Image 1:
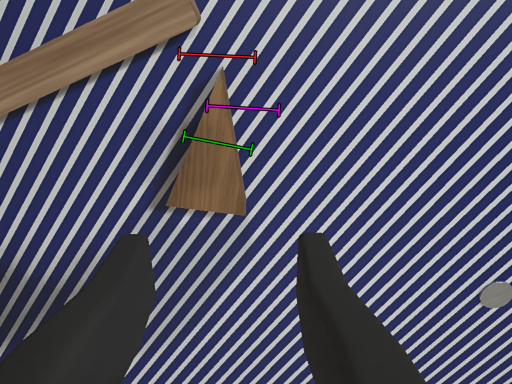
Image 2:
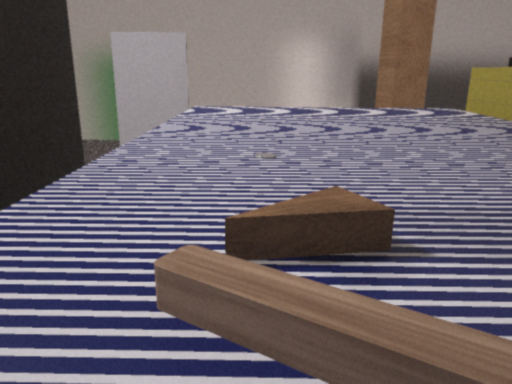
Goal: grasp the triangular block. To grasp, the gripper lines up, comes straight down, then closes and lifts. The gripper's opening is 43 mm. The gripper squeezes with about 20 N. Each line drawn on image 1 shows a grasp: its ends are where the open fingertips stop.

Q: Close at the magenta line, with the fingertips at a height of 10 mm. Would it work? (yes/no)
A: no
